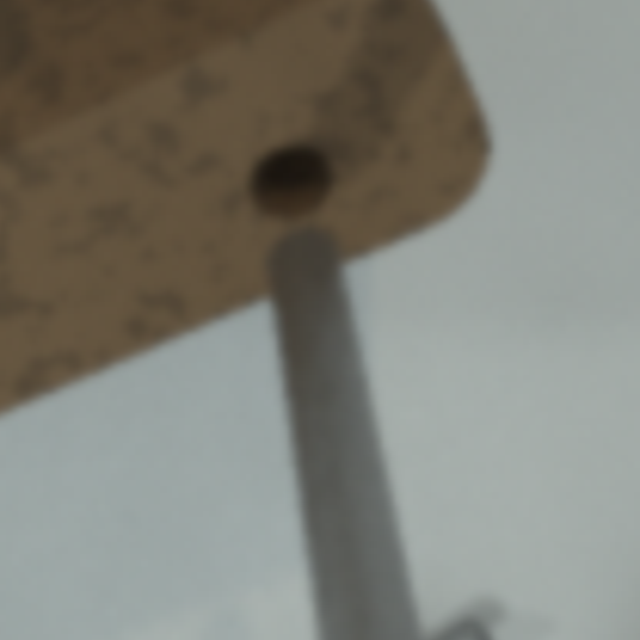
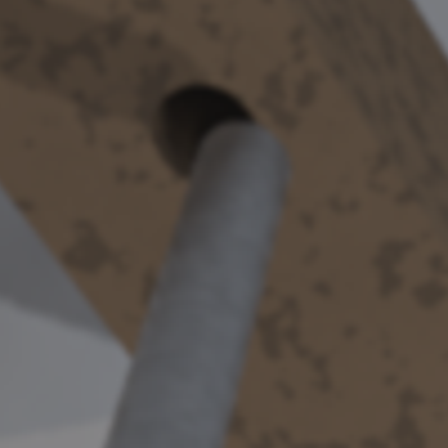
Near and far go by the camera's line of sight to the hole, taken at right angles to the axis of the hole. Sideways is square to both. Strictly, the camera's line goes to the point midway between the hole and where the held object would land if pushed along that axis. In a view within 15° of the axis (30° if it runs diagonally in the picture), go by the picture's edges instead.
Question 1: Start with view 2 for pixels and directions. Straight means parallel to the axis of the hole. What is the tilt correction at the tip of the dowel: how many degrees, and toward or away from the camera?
6° away from the camera
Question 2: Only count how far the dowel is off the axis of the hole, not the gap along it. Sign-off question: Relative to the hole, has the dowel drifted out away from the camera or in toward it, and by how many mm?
In toward the camera, 1 mm
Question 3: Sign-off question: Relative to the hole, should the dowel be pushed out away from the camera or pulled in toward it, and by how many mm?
Out away from the camera, 1 mm
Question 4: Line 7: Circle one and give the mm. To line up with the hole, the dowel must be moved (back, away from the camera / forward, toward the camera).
Back, away from the camera, 1 mm
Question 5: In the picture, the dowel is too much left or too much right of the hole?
Too much right
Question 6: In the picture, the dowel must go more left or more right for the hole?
More left
